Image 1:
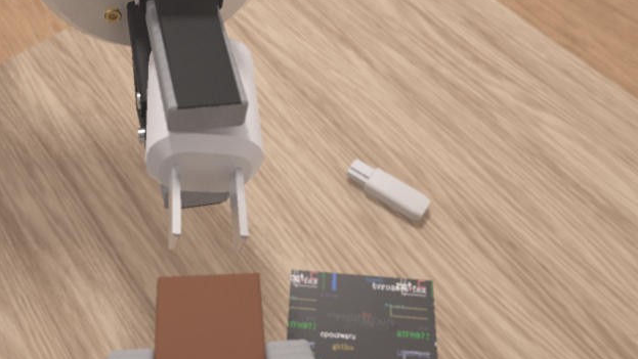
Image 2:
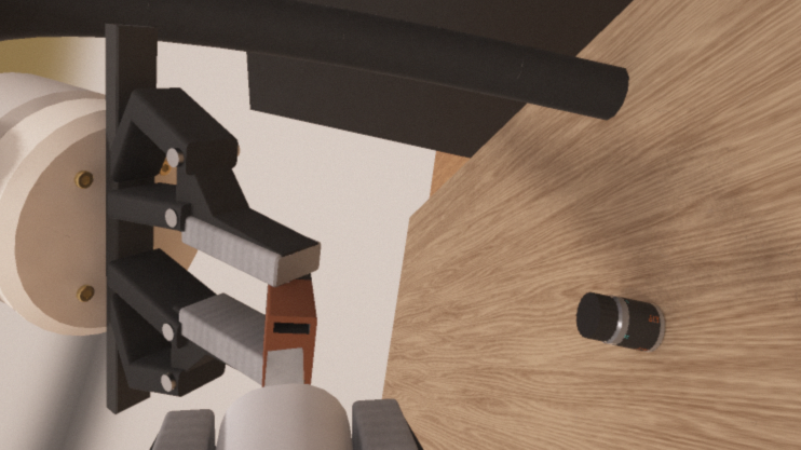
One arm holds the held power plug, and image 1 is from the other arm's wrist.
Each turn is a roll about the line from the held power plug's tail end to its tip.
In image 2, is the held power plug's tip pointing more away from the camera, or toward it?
Away

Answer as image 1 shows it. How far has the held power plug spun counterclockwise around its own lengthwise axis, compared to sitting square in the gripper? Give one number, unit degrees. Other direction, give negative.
-5
